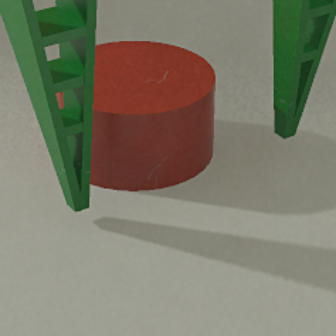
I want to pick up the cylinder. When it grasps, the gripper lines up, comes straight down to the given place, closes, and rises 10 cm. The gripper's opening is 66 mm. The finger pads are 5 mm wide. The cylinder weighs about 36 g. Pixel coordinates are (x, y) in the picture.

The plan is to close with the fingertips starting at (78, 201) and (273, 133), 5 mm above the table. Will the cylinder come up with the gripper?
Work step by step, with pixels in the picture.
Way in: clear.
The fingers overlap it by 19 mm from their tips.
They meet a corner or a slope.
That's too steep for friction to hold.
Answer: No
